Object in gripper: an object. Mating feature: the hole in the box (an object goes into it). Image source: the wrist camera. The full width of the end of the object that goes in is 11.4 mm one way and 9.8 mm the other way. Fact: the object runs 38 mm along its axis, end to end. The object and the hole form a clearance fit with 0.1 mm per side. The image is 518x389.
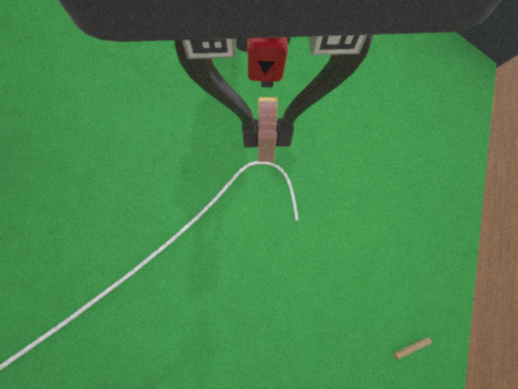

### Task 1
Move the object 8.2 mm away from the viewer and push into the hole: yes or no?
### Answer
No. That move goes the wrong way. Tilt the object's tail end 4° to the right, pivoting on its tip. Turn it 4° clockwise, as seen from its tail end. Move the object 8.2 mm toward the viewer. Then slide it straight in.
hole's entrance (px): (266, 65)
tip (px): (267, 101)
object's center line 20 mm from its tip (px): (267, 126)
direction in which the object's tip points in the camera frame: [0.04, -0.90, 0.43]
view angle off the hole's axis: 37°
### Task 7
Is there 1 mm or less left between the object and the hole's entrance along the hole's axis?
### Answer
no
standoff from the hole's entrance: 22.4 mm
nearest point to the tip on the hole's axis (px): (267, 91)
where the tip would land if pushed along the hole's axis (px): (266, 76)
